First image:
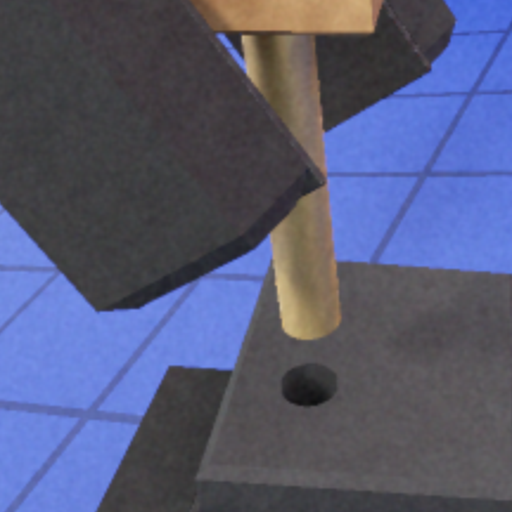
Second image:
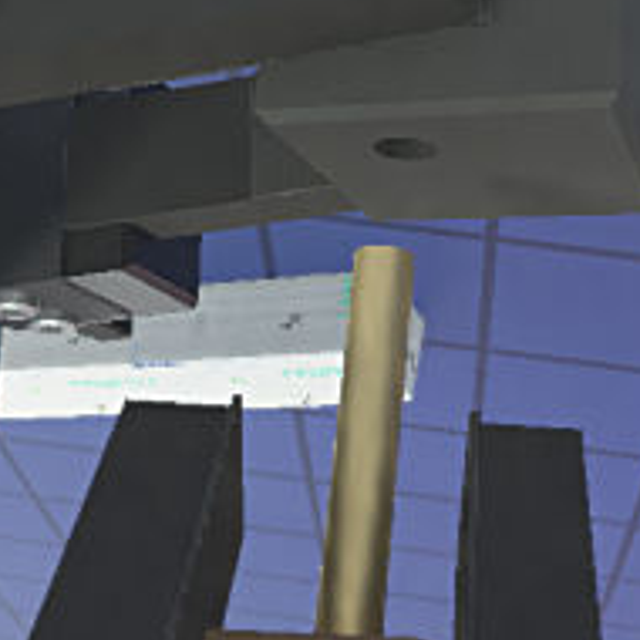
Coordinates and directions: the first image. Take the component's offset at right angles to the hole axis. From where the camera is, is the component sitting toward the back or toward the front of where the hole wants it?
front
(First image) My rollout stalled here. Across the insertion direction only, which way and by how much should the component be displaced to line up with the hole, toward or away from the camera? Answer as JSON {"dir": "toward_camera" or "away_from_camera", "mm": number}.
{"dir": "away_from_camera", "mm": 1.2}
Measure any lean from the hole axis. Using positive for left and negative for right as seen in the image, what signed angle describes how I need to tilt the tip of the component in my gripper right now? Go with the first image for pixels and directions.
4°
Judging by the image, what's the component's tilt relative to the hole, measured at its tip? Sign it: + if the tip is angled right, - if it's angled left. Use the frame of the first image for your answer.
4°
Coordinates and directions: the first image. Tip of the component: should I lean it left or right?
Left.
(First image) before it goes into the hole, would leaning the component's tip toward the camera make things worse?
yes
